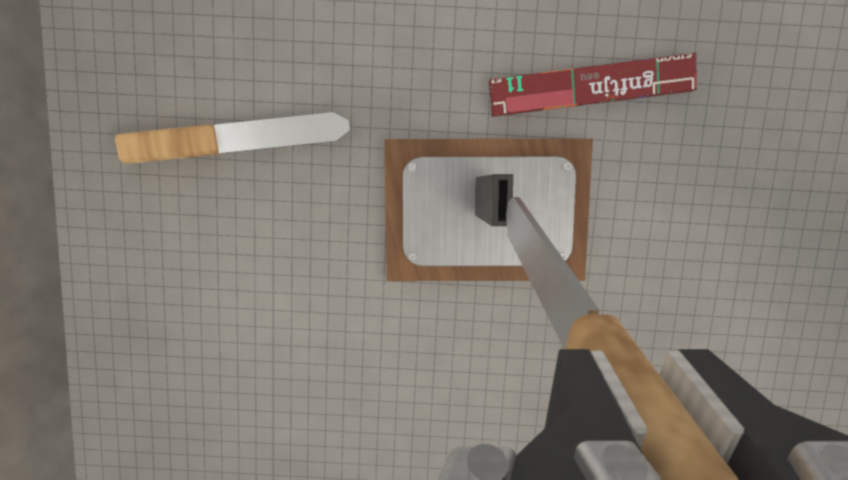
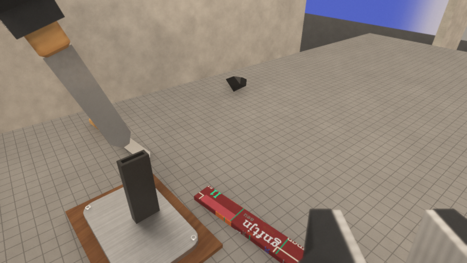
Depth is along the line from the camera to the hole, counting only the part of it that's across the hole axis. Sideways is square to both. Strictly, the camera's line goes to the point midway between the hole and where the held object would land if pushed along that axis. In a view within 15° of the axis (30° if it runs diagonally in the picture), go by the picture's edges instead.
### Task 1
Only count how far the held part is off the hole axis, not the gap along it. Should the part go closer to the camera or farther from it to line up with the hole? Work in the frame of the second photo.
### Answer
Farther
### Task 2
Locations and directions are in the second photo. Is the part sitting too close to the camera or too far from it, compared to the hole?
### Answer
Too close
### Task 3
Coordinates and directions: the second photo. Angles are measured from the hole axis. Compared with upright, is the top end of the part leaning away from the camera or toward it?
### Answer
toward
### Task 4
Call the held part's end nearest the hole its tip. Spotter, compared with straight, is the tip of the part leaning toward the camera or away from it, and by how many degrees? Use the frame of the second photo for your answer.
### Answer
Away from the camera, 7°
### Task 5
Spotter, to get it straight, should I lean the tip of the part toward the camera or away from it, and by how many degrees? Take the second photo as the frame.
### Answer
Toward the camera, 7°
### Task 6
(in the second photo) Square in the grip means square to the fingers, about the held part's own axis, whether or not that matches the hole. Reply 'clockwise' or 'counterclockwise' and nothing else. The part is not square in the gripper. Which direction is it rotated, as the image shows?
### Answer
clockwise
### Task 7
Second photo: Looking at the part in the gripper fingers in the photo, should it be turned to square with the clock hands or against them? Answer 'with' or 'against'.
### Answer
against
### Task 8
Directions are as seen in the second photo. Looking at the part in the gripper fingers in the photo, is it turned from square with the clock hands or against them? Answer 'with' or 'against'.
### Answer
with
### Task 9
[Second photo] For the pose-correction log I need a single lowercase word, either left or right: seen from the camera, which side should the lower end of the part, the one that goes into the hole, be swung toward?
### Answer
left
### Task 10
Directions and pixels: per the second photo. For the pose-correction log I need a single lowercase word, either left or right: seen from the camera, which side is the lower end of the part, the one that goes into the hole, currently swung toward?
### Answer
right
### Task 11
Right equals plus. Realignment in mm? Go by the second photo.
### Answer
2.5 mm
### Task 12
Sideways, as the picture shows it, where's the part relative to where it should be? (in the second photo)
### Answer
Too far left
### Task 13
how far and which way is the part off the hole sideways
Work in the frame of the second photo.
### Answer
2.5 mm left
